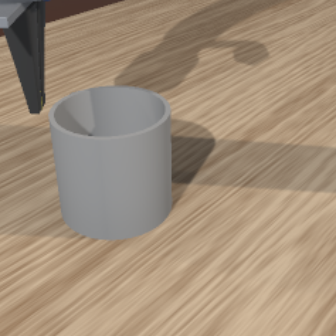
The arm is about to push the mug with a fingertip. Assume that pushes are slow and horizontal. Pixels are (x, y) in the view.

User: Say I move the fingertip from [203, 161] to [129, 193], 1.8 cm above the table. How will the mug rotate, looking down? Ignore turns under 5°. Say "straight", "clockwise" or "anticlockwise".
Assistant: clockwise
